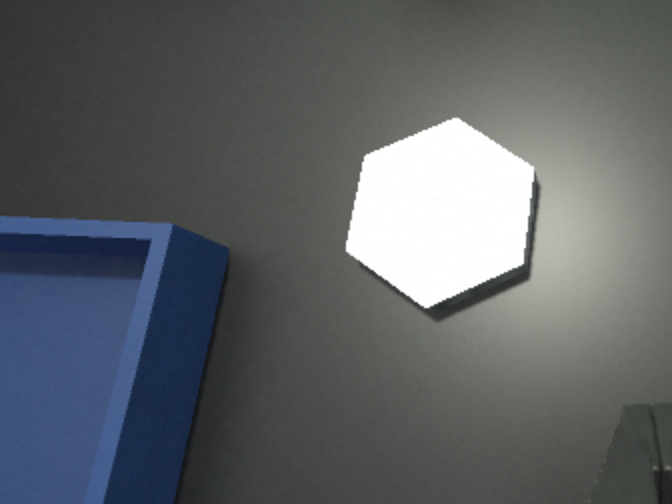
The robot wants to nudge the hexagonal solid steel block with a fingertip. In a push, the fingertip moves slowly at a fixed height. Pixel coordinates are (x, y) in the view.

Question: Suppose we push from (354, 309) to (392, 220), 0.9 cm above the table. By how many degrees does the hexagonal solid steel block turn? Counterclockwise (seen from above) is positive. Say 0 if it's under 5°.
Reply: -19
